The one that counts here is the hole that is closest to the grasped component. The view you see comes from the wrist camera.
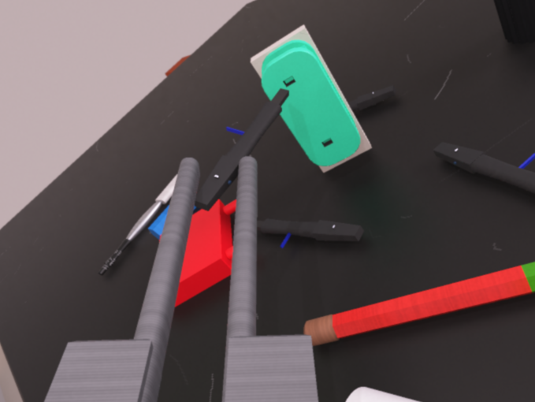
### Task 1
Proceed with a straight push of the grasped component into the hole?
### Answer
Not yet. Swing the grasped component's back end 29 deg to the right and 12 deg nearer to the camera, pivoting on its leading end. Roll it 32 deg anticlockwise, as seen from its back end. Move the grasped component 0.002 m to the right and 0.003 m nearer to the camera. Then guide it straight in.
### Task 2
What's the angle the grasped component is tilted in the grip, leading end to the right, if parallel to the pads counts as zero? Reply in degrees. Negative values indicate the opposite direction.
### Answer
27
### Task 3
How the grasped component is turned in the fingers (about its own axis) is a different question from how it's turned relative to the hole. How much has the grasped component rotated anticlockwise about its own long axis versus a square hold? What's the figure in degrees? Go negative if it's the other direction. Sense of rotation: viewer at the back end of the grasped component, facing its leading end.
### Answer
3
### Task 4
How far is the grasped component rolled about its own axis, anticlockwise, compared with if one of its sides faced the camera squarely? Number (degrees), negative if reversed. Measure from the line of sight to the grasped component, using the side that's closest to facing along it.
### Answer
31
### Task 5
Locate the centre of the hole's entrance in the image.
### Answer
(289, 81)
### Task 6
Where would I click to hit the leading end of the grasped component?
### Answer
(284, 91)
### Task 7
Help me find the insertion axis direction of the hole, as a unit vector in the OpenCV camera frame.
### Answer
[-0.03, -0.57, 0.82]
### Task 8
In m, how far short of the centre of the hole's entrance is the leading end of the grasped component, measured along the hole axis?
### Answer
0.003 m
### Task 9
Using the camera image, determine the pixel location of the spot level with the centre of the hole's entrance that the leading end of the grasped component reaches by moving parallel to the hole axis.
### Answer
(284, 88)
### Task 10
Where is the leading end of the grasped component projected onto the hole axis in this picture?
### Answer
(289, 84)
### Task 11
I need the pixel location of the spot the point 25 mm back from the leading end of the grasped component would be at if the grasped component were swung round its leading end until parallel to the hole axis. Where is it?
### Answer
(288, 119)
